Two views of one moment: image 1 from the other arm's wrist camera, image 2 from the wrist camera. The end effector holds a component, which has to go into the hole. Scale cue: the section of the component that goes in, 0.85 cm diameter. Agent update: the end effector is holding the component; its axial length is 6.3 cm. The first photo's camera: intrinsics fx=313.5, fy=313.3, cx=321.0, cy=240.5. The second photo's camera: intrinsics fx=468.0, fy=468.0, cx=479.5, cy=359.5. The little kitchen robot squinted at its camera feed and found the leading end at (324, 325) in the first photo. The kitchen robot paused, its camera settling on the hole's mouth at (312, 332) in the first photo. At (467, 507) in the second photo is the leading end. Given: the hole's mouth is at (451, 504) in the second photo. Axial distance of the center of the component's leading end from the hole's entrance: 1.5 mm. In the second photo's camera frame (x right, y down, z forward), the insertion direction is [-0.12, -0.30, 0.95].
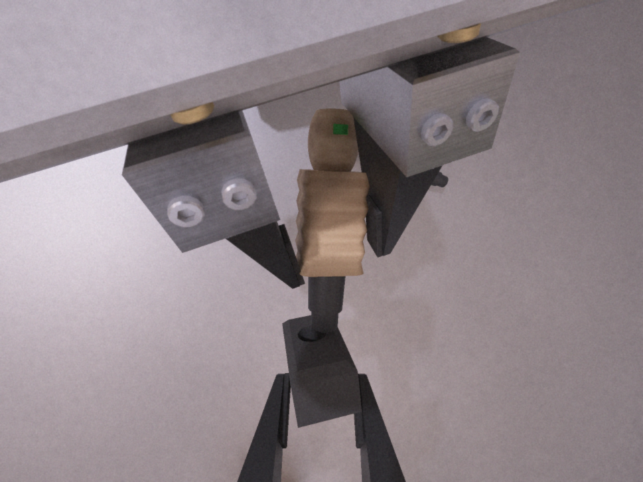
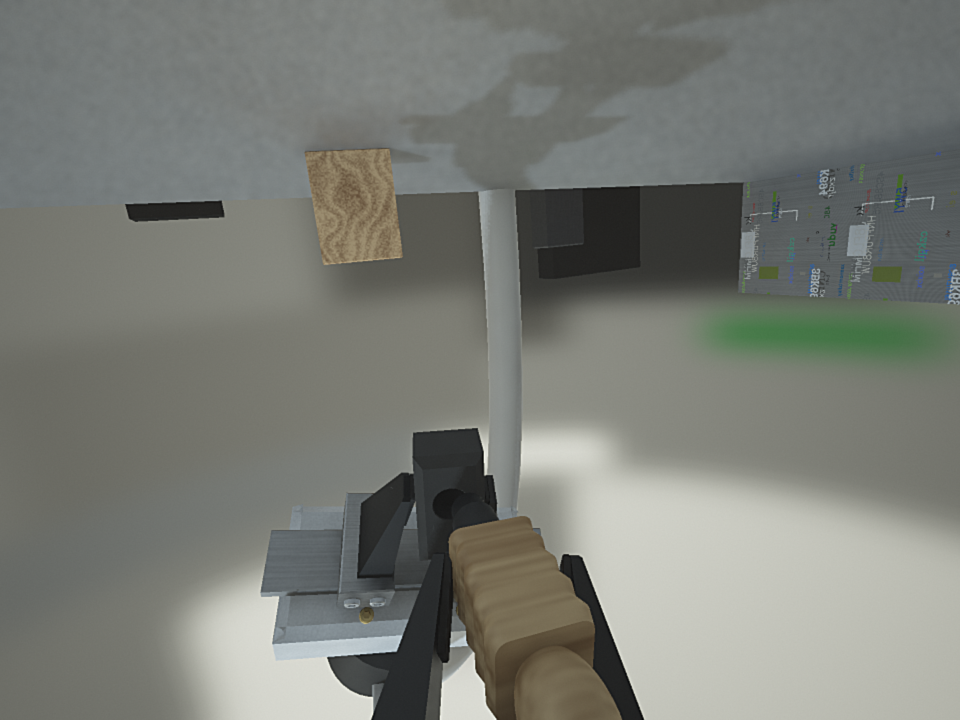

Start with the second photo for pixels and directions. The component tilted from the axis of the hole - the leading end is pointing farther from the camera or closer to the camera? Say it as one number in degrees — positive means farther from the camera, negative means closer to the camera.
1

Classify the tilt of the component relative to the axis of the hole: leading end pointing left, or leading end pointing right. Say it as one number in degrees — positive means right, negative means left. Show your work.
Leading end at (467, 507)
50 mm back along its center line: (552, 686)
If it were straight, that would be at (499, 705)
The difference has a component of 54.9 px right
At about 6.57 px/mm, that's 54.9 / 6.57 = 8.4 mm
Its back end leans asin(8.4 / 50) = 10° that way, so its leading end points left
Final answer: -10

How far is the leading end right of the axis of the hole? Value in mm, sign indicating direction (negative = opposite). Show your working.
Leading end at (467, 507), hole at (451, 504)
Gap along the axis ≈ 1.5 mm
Pushed straight in, it lands at (466, 503)
Its miss has a component of 15.7 px right
Scale that way ≈ 3.95 px/mm
Offset = 15.7 / 3.95 = 4.0 mm
Final answer: 4.0

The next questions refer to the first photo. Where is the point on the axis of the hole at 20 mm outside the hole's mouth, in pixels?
(304, 274)

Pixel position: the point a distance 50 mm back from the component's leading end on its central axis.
(332, 161)

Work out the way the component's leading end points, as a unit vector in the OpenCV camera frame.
[-0.04, 0.97, 0.24]

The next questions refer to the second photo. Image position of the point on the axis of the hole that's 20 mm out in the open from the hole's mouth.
(457, 560)

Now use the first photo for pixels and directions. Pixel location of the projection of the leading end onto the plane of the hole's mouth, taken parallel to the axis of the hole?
(324, 330)

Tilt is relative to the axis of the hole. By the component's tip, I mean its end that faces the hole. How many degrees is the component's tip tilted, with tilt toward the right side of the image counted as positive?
-9°
